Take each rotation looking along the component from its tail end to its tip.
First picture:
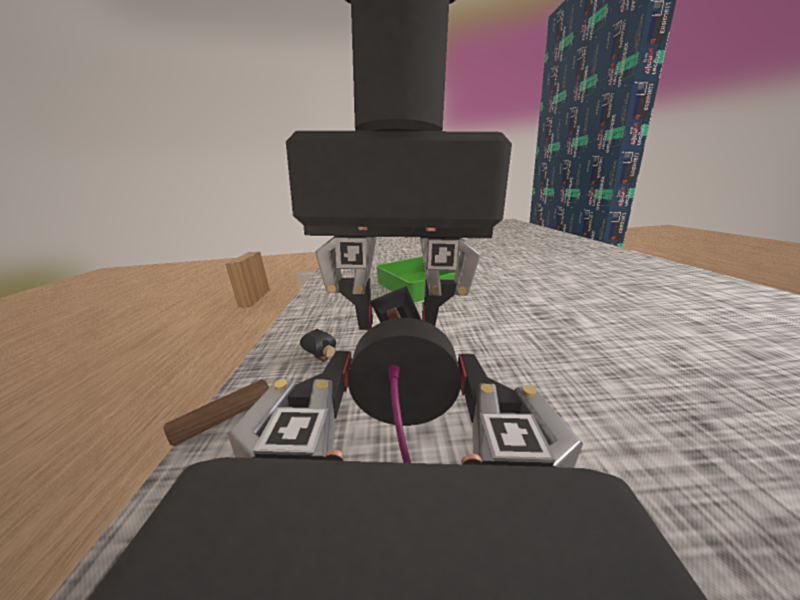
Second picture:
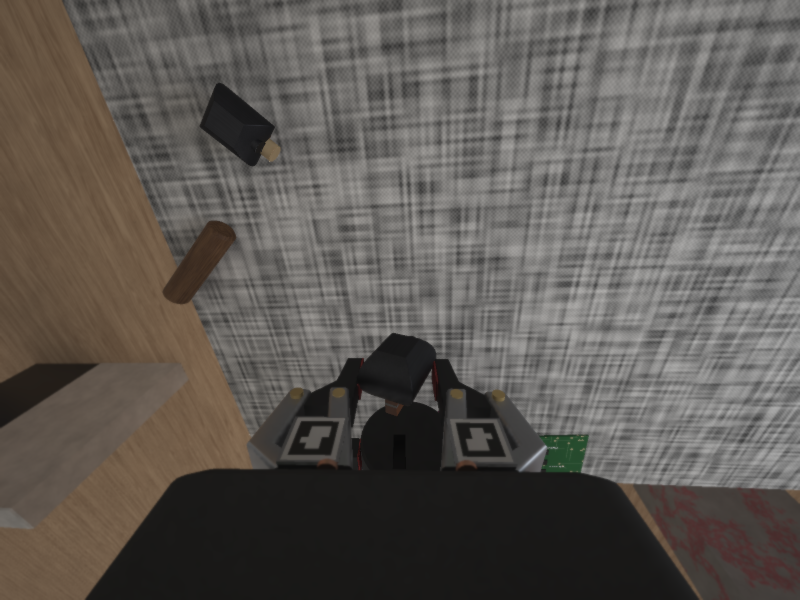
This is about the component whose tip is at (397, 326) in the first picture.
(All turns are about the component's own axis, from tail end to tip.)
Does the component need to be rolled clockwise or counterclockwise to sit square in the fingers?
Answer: counterclockwise
